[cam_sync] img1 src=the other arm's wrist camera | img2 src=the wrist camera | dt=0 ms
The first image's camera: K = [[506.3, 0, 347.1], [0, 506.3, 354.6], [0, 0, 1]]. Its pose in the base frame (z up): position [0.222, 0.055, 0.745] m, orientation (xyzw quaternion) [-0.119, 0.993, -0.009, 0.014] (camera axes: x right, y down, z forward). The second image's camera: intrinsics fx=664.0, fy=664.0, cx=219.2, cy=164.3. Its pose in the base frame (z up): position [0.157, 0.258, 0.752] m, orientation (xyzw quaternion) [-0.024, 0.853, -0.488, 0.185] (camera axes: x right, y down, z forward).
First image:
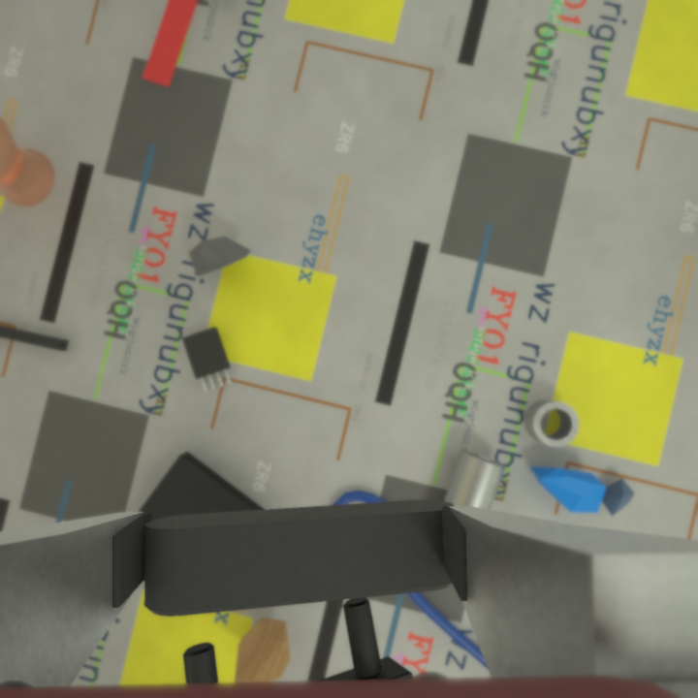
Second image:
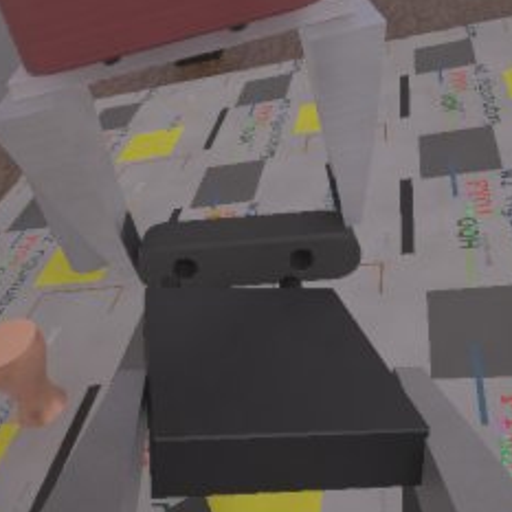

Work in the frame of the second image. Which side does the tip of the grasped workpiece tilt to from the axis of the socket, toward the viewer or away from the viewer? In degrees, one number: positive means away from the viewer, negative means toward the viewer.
+7

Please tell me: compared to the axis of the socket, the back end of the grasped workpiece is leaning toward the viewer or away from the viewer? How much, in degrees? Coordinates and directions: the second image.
toward, 7°

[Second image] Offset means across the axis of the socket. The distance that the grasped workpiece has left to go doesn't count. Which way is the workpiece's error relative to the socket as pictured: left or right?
Left

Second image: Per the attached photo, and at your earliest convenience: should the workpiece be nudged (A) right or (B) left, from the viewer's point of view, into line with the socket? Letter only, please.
A

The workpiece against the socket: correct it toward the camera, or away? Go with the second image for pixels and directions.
toward the camera

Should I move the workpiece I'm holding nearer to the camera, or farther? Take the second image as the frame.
I should move it nearer.

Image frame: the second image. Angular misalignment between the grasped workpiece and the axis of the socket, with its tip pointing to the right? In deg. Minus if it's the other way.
-8

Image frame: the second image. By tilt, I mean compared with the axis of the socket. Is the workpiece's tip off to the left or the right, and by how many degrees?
The left, 8°

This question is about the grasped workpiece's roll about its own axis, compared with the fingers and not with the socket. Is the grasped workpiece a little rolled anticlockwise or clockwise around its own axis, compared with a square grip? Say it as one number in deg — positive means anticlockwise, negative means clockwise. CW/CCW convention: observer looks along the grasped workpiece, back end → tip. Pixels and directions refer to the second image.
-4

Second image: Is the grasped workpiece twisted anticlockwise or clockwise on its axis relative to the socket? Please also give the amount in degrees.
clockwise, 9°

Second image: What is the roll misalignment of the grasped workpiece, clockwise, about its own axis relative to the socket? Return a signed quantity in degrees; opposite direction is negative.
+9

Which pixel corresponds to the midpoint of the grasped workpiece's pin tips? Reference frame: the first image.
[281, 622]

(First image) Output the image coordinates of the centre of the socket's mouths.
[300, 592]

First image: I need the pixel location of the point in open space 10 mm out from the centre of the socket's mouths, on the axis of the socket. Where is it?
[301, 641]

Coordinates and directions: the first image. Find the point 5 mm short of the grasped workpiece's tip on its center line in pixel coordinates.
[285, 646]

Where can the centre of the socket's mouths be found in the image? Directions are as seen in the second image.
[243, 265]

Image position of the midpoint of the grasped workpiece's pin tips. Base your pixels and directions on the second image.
[230, 284]

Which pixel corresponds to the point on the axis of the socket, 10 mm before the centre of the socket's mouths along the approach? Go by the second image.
[244, 283]

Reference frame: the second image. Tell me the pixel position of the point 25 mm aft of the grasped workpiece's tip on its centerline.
[244, 325]

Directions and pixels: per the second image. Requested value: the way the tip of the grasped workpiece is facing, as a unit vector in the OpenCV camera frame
[-0.13, -0.25, 0.96]

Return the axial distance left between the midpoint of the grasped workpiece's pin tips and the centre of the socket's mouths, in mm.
6.5 mm

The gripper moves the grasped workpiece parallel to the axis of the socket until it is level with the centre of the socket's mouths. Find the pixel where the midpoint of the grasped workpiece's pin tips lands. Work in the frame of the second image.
[229, 272]

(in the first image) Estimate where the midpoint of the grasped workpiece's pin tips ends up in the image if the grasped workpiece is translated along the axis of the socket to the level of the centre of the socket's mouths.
[280, 591]

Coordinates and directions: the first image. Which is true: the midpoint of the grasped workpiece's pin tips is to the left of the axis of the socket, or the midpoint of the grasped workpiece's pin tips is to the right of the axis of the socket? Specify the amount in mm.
left, 4.4 mm

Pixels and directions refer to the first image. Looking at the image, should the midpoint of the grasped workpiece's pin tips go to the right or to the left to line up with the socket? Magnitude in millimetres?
right, 4.4 mm
